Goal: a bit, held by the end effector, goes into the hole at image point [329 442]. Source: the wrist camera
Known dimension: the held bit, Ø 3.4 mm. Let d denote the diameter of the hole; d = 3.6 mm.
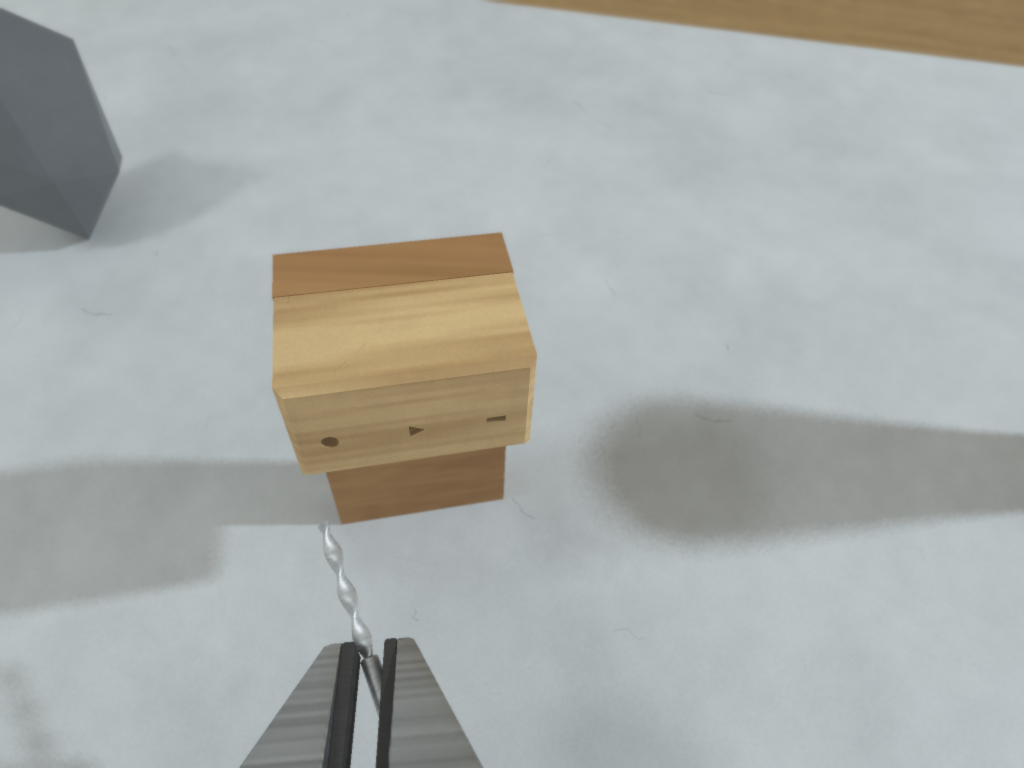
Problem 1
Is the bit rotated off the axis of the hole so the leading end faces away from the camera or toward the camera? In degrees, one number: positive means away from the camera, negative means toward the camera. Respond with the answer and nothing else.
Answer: -11

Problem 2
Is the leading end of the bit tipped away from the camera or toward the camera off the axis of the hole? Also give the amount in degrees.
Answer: 11° toward

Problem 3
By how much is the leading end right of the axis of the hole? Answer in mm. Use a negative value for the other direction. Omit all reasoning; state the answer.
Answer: -2

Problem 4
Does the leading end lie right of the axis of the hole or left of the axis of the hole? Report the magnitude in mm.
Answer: 2 mm left

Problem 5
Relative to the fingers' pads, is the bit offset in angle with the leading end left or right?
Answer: left

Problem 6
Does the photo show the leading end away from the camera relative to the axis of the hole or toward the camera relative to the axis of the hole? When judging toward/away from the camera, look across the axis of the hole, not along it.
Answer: away

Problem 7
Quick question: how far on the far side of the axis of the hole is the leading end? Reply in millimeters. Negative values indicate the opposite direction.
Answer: 9

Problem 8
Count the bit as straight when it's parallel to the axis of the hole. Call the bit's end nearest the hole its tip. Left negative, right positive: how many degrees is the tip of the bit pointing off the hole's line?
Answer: -15°

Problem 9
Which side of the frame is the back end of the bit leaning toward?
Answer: Right
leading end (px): (323, 524)
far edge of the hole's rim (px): (329, 448)
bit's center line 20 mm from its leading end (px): (356, 621)
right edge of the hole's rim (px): (339, 442)
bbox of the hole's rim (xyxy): [320, 437, 339, 448]
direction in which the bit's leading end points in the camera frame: [-0.41, -0.83, 0.38]
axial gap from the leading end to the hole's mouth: 13 mm
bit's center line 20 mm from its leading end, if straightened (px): (327, 622)
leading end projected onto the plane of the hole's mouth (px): (321, 468)
